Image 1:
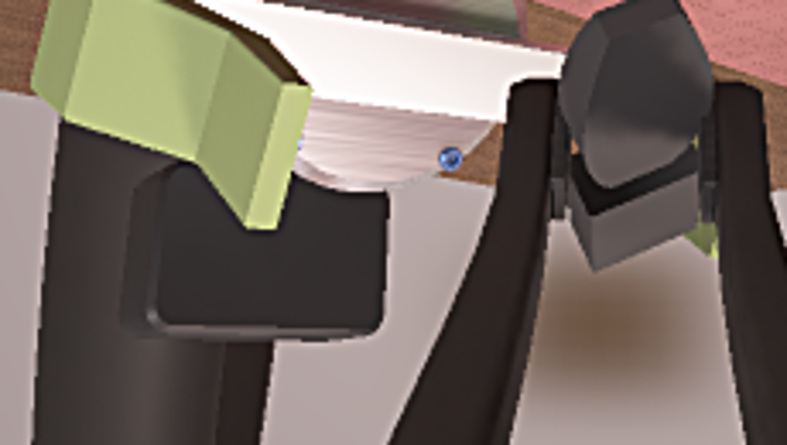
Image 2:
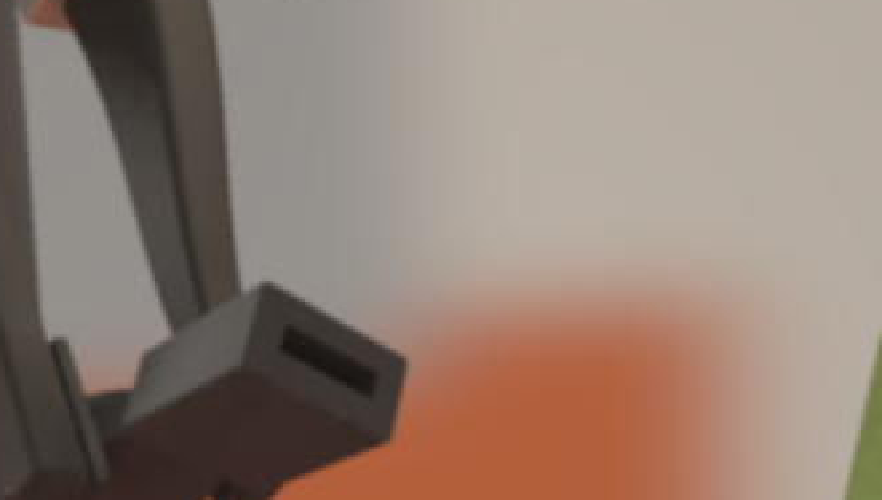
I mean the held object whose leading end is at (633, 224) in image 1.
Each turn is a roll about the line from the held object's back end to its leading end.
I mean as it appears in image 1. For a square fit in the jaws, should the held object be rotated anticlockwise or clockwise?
Clockwise
